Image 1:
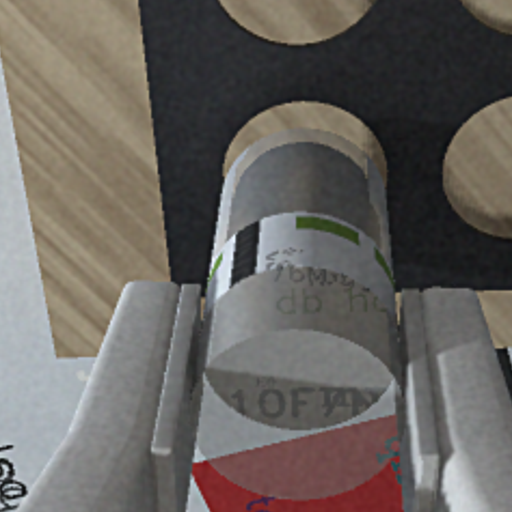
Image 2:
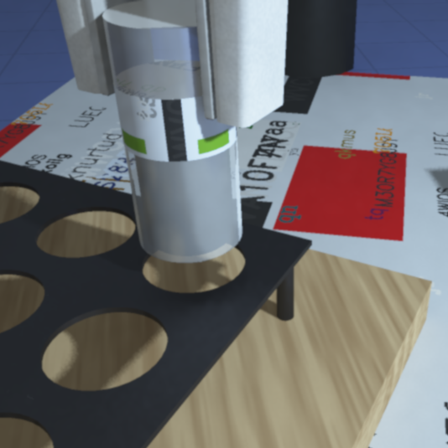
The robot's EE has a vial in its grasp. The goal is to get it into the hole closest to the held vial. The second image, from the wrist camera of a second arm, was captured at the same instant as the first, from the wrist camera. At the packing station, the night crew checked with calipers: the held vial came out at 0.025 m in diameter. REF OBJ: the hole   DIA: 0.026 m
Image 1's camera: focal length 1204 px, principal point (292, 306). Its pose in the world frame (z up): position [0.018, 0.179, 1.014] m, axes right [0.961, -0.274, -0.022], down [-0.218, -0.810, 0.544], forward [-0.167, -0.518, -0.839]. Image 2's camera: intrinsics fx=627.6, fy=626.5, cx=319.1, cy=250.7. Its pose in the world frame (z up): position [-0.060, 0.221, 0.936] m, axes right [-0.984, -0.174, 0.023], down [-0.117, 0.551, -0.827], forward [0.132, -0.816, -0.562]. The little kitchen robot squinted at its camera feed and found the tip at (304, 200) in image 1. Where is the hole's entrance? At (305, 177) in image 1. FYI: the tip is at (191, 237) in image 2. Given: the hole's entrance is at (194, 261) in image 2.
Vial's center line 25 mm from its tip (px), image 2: (181, 144)
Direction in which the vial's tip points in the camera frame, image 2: [-0.02, 0.83, 0.56]
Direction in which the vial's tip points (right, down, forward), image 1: [0.02, -0.54, 0.84]
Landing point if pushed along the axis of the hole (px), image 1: (304, 178)
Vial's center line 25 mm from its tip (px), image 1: (301, 286)
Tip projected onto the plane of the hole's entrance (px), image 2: (194, 261)
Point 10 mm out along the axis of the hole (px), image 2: (190, 228)
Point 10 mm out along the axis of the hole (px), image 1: (304, 207)
